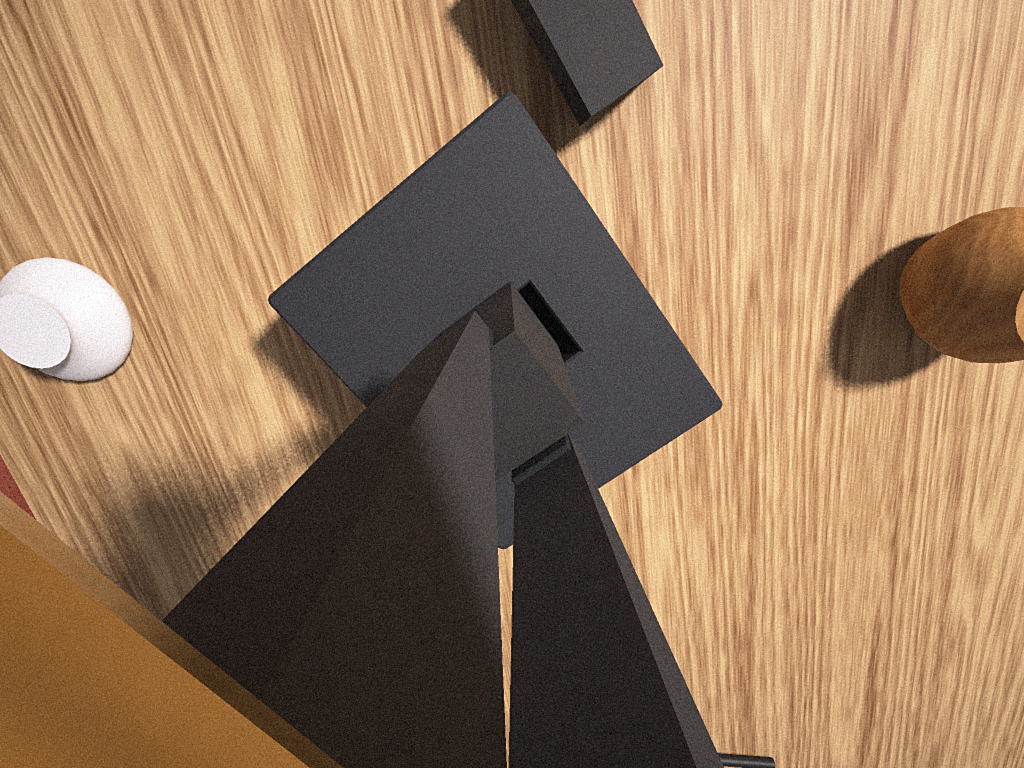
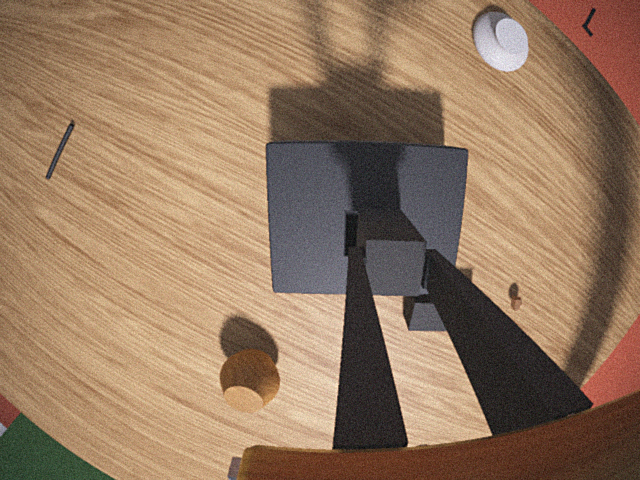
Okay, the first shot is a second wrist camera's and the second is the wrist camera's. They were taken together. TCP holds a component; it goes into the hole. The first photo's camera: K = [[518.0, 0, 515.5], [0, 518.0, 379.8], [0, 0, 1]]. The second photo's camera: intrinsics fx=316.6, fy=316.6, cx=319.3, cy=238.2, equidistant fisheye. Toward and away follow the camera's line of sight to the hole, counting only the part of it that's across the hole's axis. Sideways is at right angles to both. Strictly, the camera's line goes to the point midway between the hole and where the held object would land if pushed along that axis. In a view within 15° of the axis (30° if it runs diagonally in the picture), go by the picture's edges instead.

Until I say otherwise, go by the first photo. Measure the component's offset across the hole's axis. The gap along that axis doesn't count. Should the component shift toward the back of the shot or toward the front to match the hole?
Toward the back

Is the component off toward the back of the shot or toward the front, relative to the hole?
Toward the front

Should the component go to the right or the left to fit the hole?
It should go to the right.

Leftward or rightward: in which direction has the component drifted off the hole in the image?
Leftward
